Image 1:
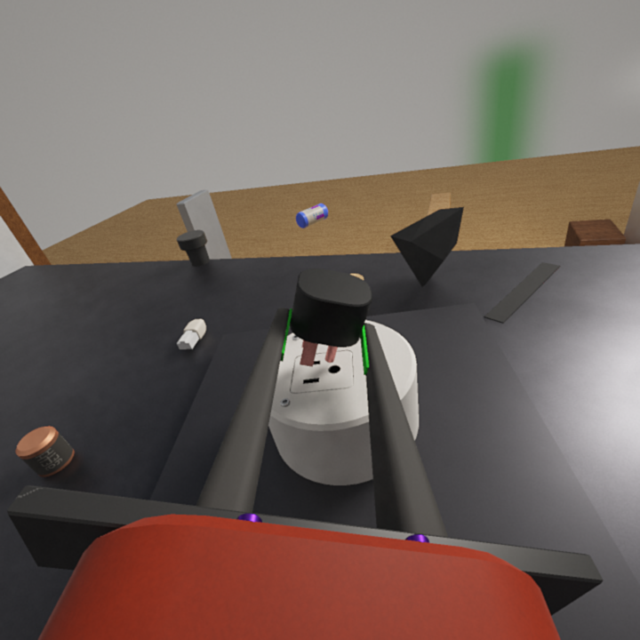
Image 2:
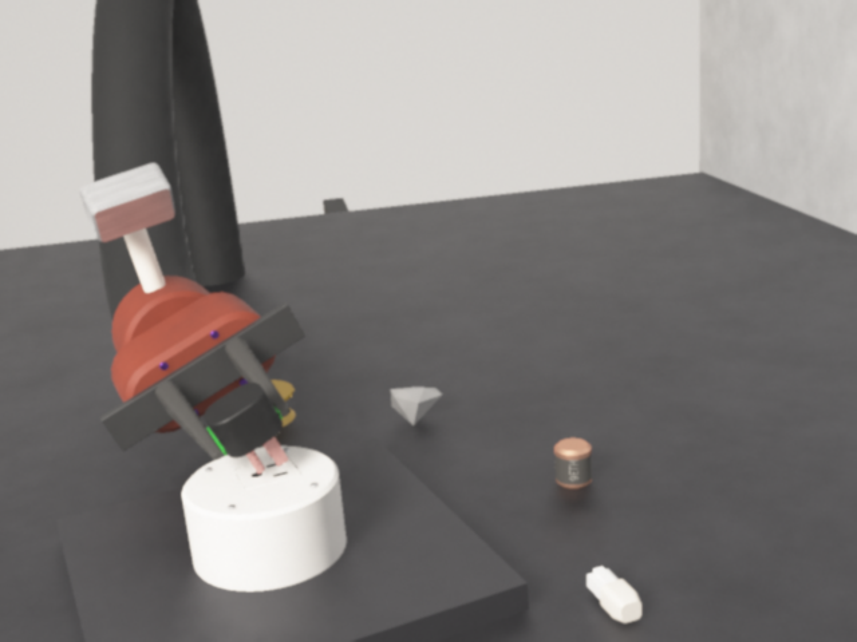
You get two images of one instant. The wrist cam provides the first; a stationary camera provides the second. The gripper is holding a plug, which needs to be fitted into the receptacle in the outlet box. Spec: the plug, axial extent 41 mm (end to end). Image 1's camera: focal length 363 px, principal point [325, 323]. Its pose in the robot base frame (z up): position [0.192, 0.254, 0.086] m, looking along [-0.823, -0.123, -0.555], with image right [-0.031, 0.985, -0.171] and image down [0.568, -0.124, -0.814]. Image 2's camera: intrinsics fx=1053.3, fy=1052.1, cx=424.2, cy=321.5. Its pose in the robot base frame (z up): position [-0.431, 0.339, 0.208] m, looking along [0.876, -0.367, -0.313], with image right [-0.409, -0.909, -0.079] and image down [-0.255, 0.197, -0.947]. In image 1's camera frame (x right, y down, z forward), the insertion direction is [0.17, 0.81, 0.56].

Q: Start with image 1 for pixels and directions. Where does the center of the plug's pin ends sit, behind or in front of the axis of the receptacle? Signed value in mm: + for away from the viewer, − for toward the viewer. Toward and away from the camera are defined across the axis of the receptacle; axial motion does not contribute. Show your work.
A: Image 1: tip at [317, 358], receptacle at [322, 370]
Image 2: tip at [271, 464], receptacle at [267, 472]
Let g be the gap along the axis, d the offset away from image 1's camera, and s the offset to the right in image 1
s ≈ -1.0 mm
In image 1 it looks 6.3 mm out along the axis: 0.76 g + 0.65 d = 6.3
In image 2 it looks 3.5 mm out along the axis: 0.9 g - 0.39 d - 0.17 s = 3.5
Solving: g = 5.2 mm, d = 3.6 mm
Answer: 3.6
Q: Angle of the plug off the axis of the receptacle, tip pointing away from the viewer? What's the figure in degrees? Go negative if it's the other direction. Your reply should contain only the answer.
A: 4
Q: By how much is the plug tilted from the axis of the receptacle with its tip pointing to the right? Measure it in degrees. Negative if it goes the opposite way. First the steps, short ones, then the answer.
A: Tip at [317, 358]
30 mm back along its center line: [330, 306]
If it were straight, that would be at [304, 306]
The difference has a component of 24.4 px to the right
At about 2.28 px/mm, that's 24.4 / 2.28 = 10.7 mm
Its top leans asin(10.7 / 30) = 21° that way, so its tip points to the left
Answer: -21
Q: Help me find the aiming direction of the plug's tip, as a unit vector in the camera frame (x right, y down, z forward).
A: [-0.20, 0.80, 0.56]
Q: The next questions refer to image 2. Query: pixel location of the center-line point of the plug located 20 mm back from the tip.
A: [252, 434]
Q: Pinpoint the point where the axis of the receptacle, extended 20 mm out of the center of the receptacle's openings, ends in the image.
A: [262, 436]
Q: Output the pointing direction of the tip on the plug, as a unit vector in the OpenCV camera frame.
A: [0.40, 0.81, 0.43]
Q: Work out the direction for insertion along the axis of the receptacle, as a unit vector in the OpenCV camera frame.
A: [0.08, 0.95, 0.31]
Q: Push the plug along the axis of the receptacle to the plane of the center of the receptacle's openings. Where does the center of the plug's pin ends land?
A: [272, 473]
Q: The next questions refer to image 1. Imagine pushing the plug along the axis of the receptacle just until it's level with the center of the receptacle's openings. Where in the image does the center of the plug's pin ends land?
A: [319, 366]
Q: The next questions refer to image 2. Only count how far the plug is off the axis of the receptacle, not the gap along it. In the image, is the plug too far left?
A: No
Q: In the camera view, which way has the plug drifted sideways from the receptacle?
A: To the right
